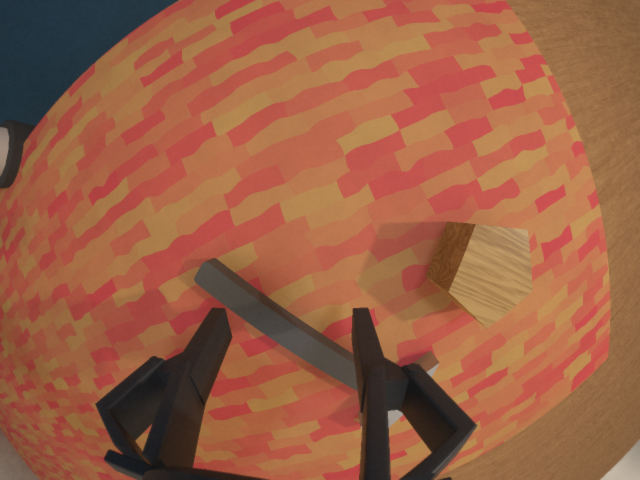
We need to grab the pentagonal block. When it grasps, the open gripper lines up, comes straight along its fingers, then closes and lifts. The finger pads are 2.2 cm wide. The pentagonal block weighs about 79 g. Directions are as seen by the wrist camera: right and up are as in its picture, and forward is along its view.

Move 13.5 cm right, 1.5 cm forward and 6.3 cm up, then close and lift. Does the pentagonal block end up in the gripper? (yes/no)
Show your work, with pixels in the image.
Open fingertips: (449, 216) and (528, 217)
Their height above the table: 2.2 cm
Way in: clear.
The fingers overlap it by 2.3 cm from their tips.
Width at the pads: 4.8 cm
Once gripped, the pads press on it about 20° from head-on.
Weight: about 79 g
Center of mass: (481, 267)
The pads can hold that.
Answer: yes
